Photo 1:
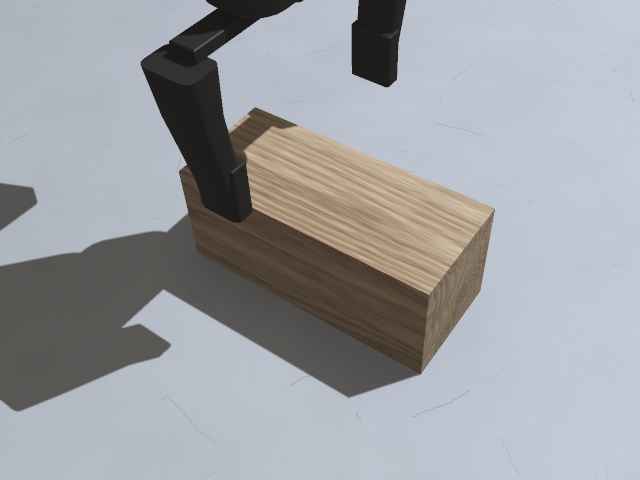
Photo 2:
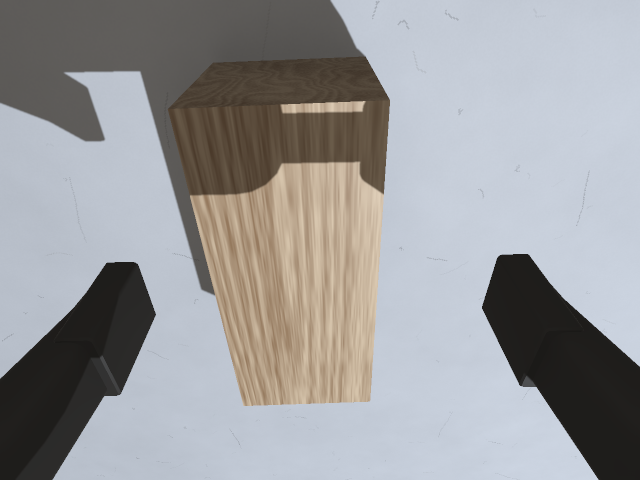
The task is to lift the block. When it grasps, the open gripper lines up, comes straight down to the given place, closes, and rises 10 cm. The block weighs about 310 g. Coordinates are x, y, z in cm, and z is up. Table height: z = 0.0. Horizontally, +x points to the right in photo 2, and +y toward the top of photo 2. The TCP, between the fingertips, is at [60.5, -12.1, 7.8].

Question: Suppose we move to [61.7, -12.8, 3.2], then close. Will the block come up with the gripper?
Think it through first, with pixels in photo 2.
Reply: Open fingertips: [217, 226] and [470, 221]
Their height above the table: 3.2 cm
Way in: clear.
The fingers overlap it by 2.9 cm from their tips.
Width at the pads: 6.1 cm
Once gripped, the pads press on it head-on.
Weight: about 310 g
Center of mass: [298, 247], 1.3 cm horizontally from the middle of where it's gripped
The pads can hold that.
Answer: Yes.

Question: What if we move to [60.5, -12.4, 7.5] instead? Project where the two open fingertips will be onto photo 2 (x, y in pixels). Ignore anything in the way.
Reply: [153, 291] and [483, 284]
